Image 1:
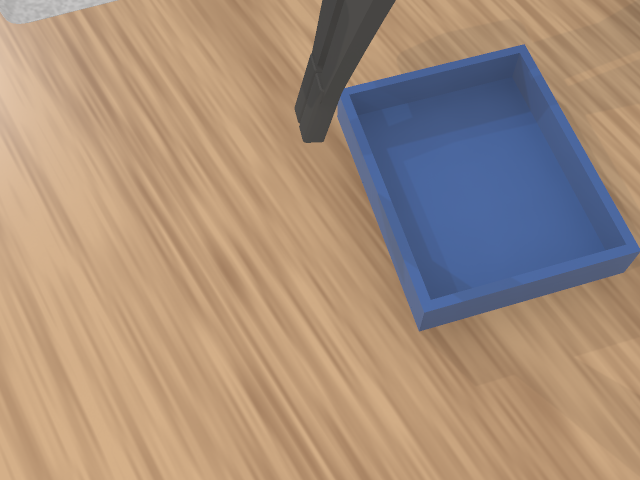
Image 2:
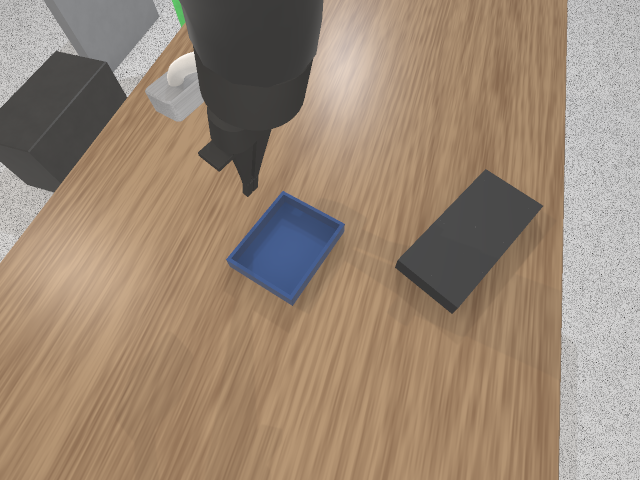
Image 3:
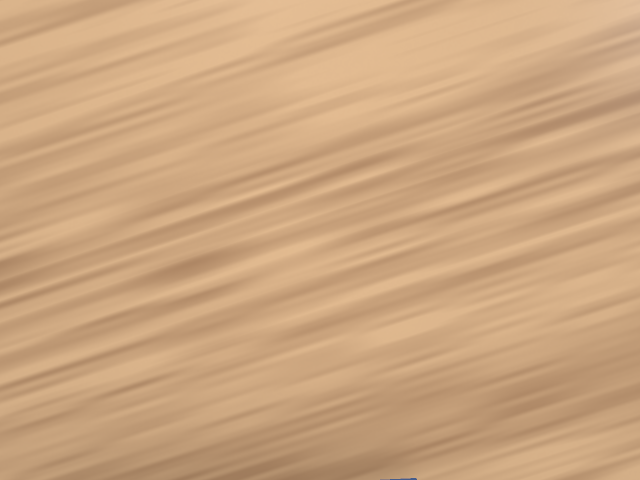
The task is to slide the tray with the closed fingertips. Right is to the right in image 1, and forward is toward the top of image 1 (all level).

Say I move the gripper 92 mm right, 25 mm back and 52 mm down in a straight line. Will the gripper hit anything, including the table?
Yes
